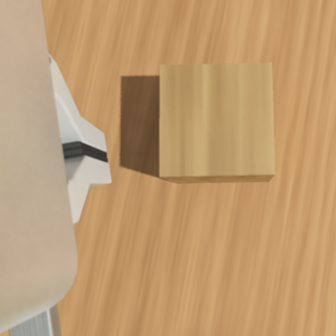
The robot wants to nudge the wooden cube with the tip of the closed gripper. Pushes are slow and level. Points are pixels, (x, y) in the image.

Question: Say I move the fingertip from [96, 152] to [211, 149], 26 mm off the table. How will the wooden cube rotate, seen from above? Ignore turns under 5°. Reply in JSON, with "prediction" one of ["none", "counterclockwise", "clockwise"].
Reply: {"prediction": "counterclockwise"}
